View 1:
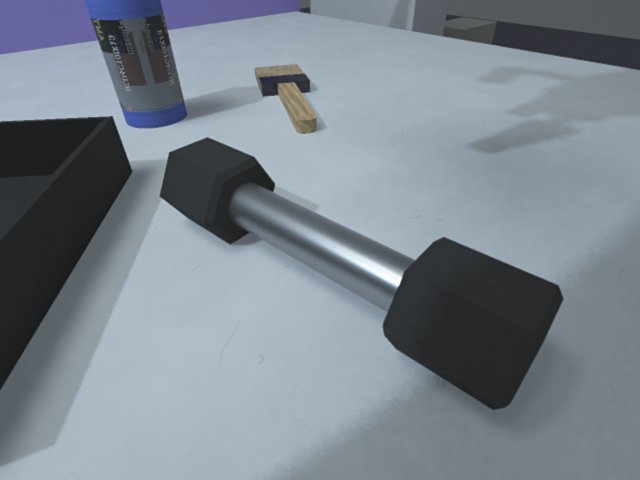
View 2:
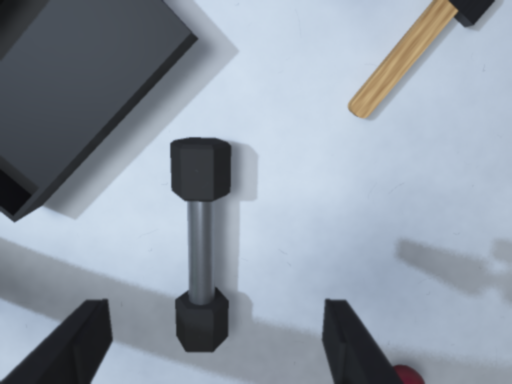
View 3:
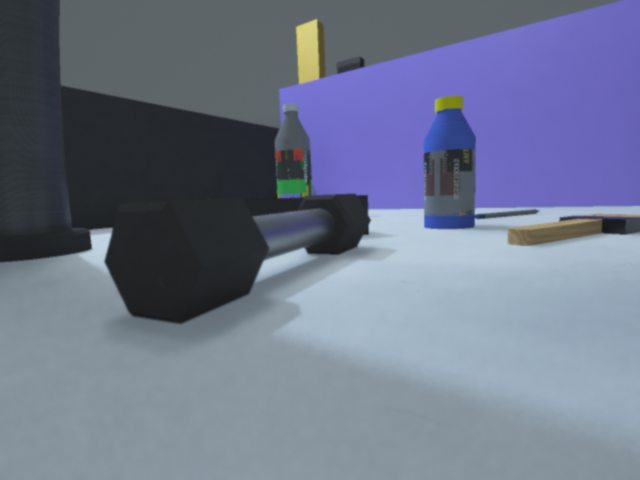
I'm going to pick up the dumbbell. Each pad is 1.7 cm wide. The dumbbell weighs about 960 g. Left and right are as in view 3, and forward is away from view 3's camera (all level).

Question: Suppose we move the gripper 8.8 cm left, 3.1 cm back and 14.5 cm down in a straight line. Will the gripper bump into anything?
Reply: No
